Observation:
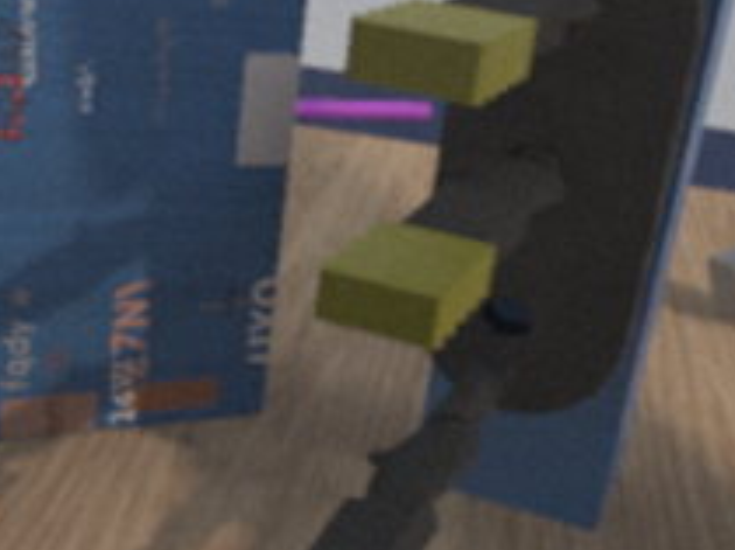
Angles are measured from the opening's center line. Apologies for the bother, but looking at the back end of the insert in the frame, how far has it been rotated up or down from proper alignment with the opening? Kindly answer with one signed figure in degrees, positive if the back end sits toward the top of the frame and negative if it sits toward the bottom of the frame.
-2°
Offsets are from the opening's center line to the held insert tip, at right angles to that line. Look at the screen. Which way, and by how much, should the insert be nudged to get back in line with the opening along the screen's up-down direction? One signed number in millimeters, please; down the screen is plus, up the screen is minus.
-5.2 mm
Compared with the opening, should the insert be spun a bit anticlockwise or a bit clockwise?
clockwise
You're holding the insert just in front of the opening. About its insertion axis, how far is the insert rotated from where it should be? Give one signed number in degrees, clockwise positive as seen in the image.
-23°
